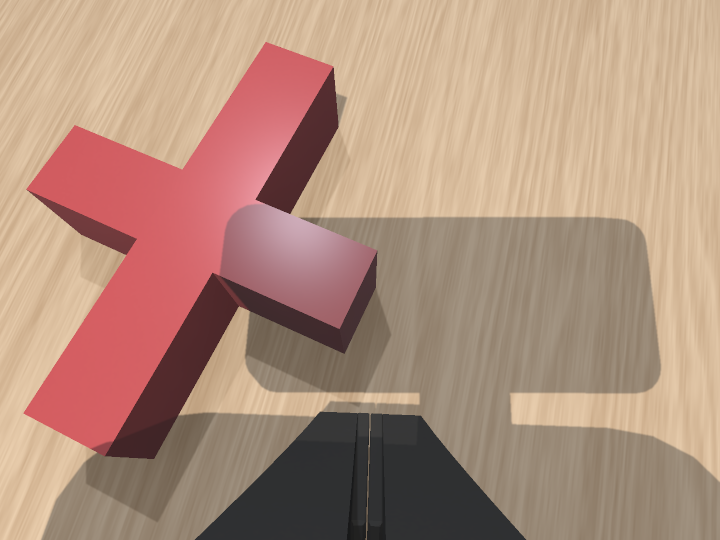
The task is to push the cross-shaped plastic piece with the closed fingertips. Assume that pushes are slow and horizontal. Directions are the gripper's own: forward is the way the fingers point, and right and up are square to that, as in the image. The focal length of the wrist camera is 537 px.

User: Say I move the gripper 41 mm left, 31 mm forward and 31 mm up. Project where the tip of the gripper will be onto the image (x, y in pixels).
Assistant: [188, 212]

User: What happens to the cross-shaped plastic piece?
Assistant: It slides along with almost no turn.
